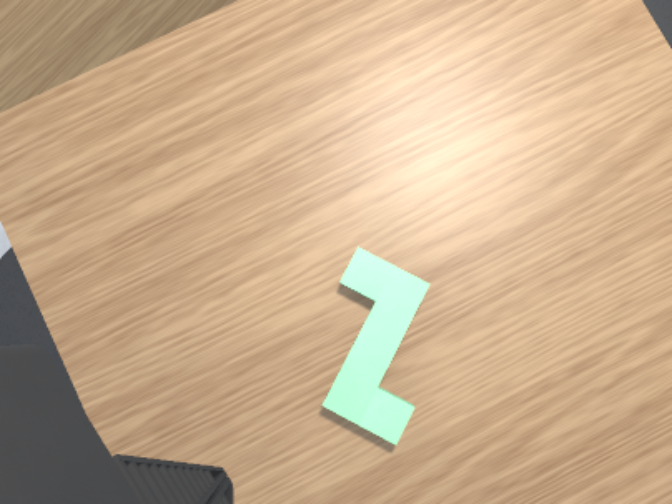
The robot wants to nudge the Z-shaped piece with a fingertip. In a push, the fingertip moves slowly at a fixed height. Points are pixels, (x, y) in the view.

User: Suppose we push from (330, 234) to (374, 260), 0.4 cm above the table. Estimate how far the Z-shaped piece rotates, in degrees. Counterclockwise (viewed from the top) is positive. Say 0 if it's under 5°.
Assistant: -12
